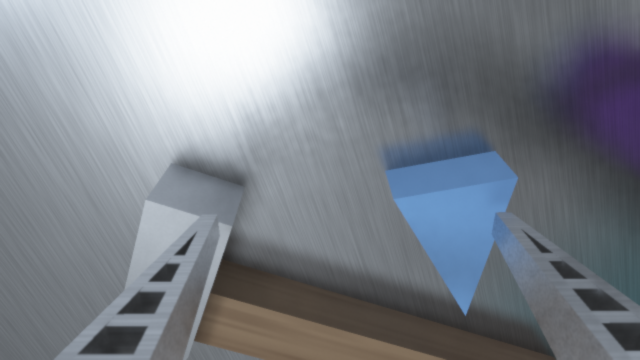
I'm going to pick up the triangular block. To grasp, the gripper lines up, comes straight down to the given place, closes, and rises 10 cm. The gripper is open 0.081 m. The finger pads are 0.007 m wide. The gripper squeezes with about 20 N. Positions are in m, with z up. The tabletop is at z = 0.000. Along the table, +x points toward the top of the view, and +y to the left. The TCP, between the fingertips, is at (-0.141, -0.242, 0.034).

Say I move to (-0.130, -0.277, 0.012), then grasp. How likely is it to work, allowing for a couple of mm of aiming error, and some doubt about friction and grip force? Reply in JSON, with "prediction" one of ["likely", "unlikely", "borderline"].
{"prediction": "borderline"}

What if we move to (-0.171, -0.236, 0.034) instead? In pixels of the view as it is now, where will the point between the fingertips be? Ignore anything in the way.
(333, 305)
